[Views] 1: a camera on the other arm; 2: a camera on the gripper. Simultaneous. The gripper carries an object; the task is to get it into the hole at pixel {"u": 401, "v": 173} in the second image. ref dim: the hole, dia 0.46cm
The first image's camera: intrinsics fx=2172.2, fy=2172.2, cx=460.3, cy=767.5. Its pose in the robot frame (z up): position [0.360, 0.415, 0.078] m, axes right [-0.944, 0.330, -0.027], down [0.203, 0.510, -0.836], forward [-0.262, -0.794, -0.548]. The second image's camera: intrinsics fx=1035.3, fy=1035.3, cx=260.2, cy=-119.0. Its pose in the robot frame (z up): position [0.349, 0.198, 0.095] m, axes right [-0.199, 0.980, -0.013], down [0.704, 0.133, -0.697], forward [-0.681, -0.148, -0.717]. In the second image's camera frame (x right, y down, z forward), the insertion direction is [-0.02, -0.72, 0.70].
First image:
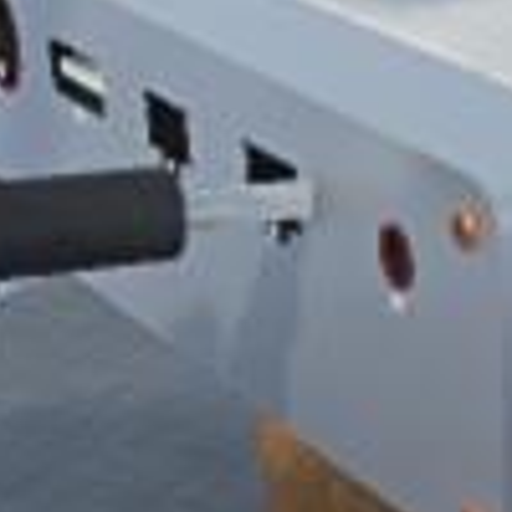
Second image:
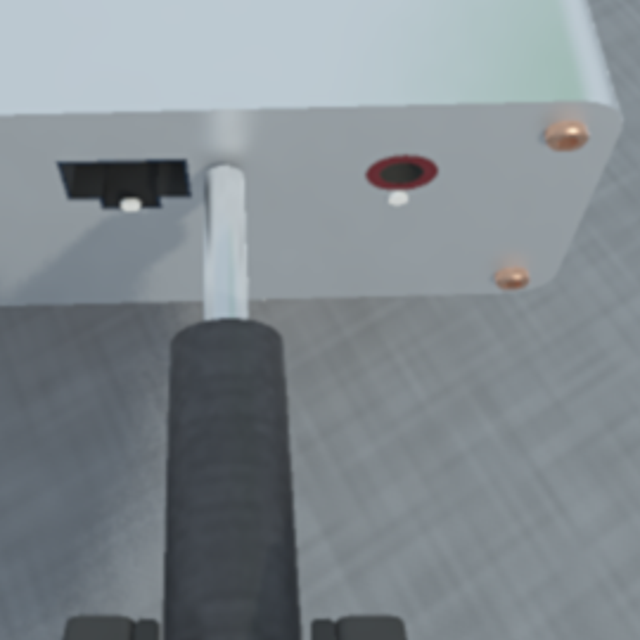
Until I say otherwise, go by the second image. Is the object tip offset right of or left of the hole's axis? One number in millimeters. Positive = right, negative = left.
-18.2

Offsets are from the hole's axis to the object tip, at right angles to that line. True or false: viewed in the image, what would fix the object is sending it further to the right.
True

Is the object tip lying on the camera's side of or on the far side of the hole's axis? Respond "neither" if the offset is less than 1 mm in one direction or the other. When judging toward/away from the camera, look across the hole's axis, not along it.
camera's side

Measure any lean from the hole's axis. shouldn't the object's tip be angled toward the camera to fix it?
yes

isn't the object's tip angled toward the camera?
no

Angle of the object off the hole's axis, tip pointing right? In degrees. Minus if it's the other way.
-2

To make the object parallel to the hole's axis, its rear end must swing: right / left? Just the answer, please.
left

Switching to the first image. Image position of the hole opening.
x=396, y=256

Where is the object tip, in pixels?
x=310, y=197

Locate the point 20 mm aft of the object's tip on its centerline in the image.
x=149, y=215

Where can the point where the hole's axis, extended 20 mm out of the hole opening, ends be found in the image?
x=228, y=297

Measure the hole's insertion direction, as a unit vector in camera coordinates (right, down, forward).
[0.85, -0.31, 0.43]

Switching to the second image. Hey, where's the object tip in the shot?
x=223, y=172

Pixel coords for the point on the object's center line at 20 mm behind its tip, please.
x=227, y=369

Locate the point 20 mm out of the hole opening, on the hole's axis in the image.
x=427, y=377

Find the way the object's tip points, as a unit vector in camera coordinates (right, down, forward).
[-0.04, -0.63, 0.77]

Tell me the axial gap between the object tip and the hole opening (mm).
0.3

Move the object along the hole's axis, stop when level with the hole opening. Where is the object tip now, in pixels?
x=223, y=169

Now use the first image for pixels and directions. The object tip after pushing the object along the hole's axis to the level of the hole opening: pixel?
x=313, y=197
